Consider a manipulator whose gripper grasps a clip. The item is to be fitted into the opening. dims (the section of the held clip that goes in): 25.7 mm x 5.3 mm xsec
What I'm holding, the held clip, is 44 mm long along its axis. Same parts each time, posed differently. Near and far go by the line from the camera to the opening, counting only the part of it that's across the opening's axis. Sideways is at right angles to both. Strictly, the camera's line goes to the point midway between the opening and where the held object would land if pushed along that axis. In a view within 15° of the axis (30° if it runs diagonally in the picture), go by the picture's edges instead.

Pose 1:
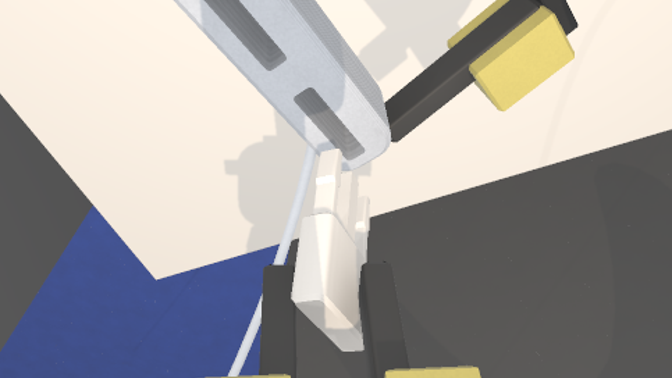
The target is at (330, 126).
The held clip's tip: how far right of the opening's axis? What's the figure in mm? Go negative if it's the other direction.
3
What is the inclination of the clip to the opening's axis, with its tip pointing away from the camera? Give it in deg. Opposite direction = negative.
-10
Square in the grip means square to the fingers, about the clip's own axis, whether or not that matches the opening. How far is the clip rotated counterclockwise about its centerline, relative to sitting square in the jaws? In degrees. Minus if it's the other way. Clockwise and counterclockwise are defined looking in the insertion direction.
26
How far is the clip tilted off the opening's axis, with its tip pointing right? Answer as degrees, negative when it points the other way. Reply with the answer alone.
9
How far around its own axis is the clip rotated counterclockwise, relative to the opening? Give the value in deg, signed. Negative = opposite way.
-12
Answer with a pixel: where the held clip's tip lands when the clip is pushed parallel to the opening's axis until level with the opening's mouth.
(343, 149)
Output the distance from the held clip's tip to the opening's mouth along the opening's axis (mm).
12

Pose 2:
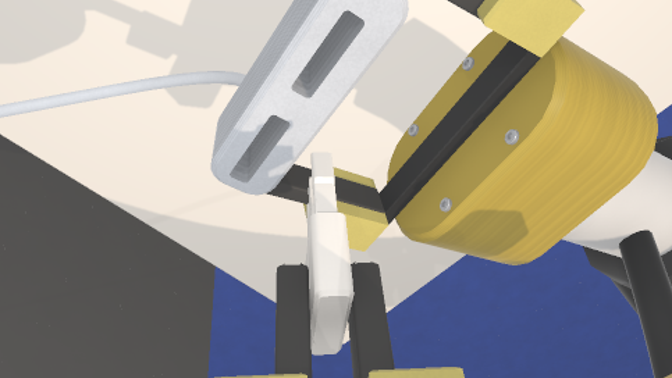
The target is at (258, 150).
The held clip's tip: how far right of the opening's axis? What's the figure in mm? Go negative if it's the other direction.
17
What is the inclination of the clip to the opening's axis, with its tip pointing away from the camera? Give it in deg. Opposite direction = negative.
-7
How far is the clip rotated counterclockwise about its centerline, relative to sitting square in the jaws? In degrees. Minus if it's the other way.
-3
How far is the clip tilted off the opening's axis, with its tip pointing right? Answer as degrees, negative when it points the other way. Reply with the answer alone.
-1
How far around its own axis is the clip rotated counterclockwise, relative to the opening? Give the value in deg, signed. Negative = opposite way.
29
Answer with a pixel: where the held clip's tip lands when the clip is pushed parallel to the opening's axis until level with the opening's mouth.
(316, 142)
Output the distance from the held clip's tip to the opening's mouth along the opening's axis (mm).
18

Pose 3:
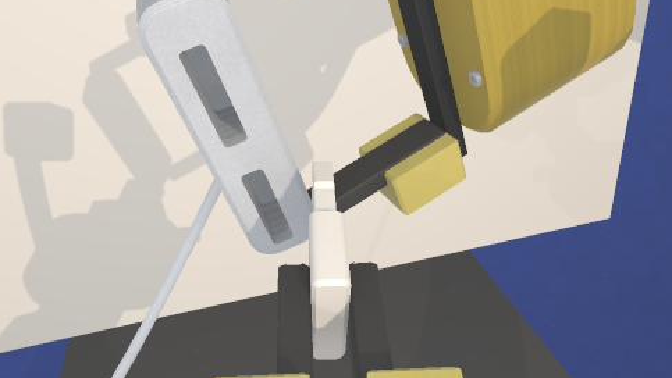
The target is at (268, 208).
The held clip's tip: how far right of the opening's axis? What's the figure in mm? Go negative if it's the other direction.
15
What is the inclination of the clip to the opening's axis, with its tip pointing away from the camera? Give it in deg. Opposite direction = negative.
-3
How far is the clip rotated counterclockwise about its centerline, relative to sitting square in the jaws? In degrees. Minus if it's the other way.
0
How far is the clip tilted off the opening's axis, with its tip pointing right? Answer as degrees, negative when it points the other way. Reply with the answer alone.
14
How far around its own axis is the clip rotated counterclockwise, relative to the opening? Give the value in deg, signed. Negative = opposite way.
-17
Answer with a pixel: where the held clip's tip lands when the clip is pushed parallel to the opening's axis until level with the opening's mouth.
(317, 186)
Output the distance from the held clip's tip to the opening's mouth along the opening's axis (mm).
4

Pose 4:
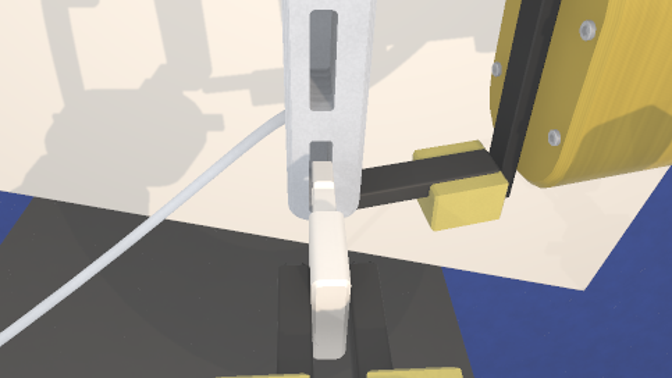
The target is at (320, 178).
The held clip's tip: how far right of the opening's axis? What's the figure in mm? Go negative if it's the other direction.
0
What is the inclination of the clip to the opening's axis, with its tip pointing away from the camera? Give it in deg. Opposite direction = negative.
0
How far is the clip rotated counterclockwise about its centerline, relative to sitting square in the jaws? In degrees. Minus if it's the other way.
0
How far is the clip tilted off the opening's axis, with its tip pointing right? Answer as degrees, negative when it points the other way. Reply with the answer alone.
0
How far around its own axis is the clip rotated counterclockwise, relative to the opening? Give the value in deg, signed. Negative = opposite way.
0
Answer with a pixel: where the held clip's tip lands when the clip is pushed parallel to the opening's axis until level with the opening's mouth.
(320, 178)
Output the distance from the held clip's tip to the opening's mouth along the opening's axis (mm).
7

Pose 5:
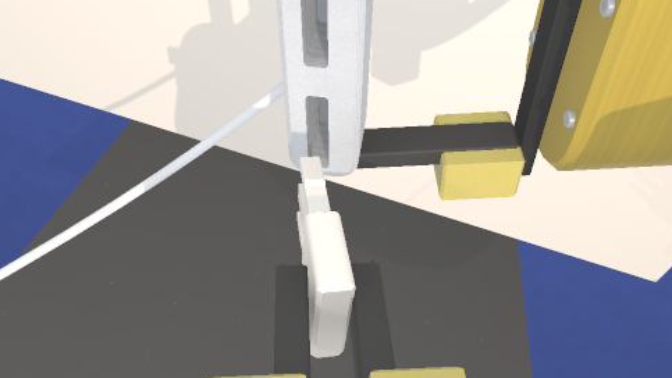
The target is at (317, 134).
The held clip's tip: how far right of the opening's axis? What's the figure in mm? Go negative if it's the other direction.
1
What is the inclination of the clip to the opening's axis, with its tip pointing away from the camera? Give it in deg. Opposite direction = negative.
5
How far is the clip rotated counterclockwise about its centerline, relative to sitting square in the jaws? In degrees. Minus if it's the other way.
-3
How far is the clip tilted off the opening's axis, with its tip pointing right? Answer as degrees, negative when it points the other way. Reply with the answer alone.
-17
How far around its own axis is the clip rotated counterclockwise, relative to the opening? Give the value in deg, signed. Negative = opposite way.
-5
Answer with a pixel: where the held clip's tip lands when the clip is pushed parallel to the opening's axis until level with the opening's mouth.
(318, 144)
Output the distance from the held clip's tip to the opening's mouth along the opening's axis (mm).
18

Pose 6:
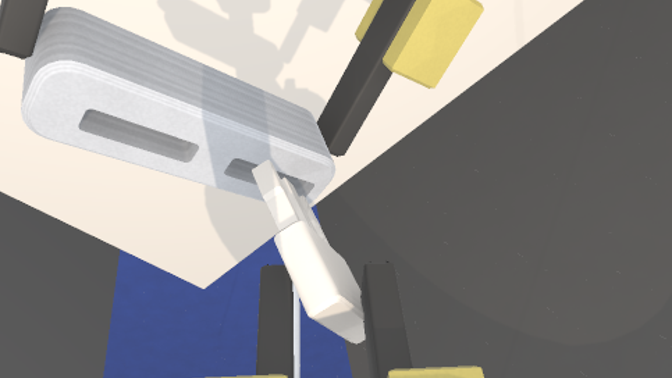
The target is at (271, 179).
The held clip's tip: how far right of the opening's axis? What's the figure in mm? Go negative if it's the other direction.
2
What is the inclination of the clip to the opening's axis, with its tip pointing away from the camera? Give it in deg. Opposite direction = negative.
-6
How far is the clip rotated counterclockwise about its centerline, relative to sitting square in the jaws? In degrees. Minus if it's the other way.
26
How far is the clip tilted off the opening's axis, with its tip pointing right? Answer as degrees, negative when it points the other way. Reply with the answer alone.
-6
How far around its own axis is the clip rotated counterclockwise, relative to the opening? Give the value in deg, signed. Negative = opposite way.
-27
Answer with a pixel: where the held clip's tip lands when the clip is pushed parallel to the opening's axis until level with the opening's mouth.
(276, 174)
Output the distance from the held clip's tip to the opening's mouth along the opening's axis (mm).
5

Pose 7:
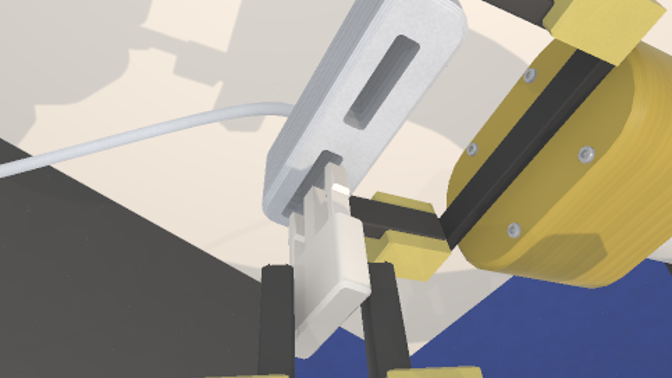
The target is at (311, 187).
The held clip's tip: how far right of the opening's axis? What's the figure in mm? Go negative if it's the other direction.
1
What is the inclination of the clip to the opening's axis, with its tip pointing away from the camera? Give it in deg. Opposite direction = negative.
-1
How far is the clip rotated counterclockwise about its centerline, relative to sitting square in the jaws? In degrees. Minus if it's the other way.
-28
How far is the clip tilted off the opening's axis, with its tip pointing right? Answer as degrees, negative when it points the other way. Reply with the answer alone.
-2
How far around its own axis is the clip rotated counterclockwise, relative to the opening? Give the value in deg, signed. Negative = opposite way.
-2
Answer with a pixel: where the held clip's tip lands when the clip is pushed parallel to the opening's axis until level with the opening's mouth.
(316, 191)
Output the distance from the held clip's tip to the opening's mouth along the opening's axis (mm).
1

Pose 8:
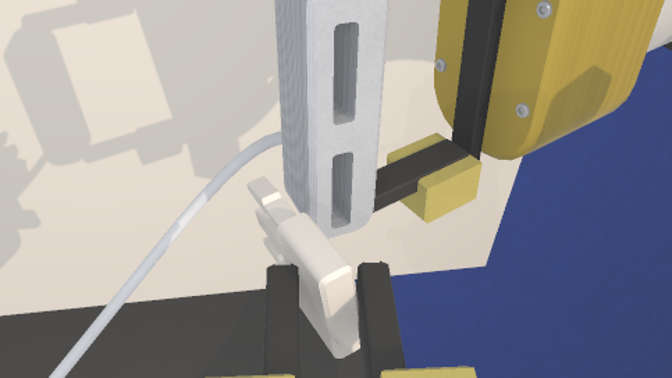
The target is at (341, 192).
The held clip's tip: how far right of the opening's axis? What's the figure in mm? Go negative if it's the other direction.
-21
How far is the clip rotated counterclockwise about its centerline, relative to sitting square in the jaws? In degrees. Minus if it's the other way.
10
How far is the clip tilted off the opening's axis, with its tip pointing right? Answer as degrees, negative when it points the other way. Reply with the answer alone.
-5
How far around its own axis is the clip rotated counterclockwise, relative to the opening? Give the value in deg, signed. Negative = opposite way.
8
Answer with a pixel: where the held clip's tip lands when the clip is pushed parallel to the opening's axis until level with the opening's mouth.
(264, 210)
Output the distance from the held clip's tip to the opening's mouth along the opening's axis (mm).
0
